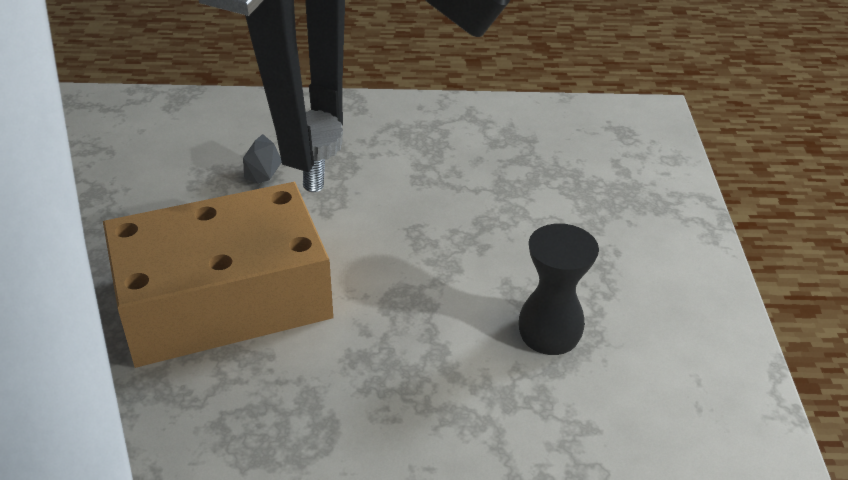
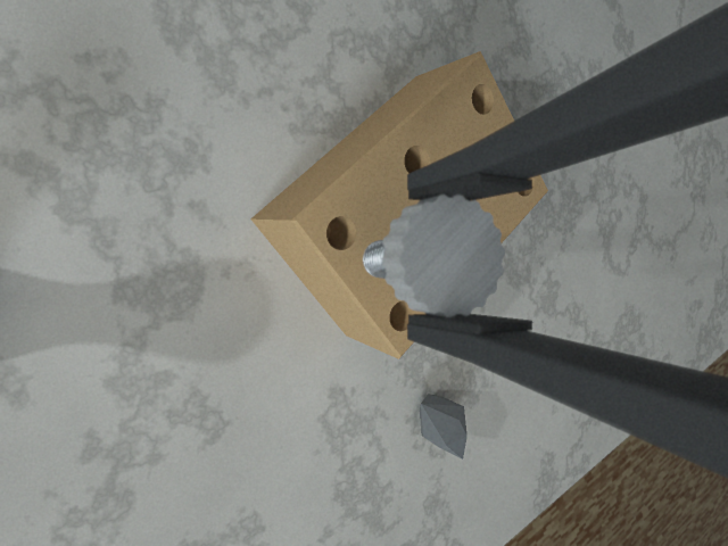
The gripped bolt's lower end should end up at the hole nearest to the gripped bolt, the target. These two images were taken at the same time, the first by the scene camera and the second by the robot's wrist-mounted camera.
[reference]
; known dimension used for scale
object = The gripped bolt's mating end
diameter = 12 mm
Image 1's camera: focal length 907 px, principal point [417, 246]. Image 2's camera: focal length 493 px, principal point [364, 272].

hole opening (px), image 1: [300, 244]
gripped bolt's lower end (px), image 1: [313, 185]
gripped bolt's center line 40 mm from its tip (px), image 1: [315, 131]
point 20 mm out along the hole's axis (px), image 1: [297, 217]
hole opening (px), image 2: [341, 233]
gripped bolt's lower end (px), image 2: [379, 259]
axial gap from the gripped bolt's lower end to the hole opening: 40 mm
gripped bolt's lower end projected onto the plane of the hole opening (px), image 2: [323, 250]
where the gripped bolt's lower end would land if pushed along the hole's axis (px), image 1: [317, 240]
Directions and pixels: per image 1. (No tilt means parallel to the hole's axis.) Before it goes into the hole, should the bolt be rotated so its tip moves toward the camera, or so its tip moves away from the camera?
It should be rotated so its tip moves toward the camera.
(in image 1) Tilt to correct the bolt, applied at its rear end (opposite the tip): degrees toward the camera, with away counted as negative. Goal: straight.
-9°
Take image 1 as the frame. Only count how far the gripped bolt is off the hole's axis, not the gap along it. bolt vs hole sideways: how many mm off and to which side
10 mm, right
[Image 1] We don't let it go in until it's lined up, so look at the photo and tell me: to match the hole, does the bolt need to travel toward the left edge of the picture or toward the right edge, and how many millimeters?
Toward the left edge, 10 mm
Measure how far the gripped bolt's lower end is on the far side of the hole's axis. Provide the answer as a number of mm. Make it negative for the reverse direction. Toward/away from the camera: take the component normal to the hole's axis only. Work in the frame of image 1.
2
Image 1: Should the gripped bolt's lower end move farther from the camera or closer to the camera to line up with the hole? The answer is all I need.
closer
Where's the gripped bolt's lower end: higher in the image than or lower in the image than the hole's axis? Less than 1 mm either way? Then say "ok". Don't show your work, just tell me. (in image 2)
lower
